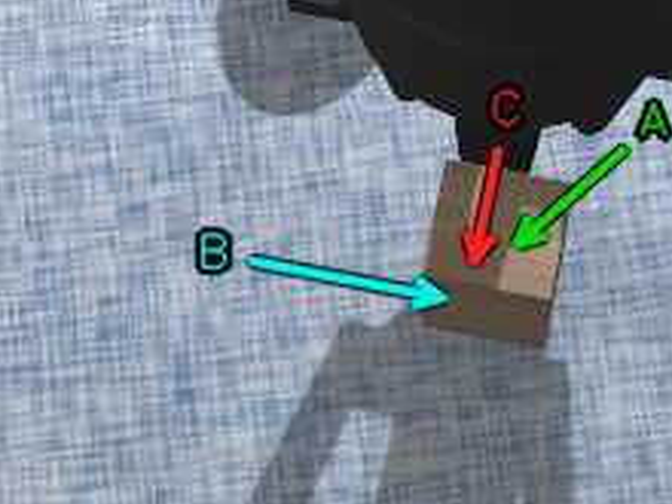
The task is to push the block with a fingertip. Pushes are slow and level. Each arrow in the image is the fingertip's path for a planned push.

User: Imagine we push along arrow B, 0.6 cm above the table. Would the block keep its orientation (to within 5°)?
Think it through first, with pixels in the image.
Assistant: The push goes from [252, 261] to [441, 297].
In the image, it goes mostly right.
The center of mass is at [495, 255]. Projected to the push's height, it's at [494, 272].
The push's line passes below the center of mass.
Pushing right, below the center of mass, turns it counterclockwise.
Answer: No
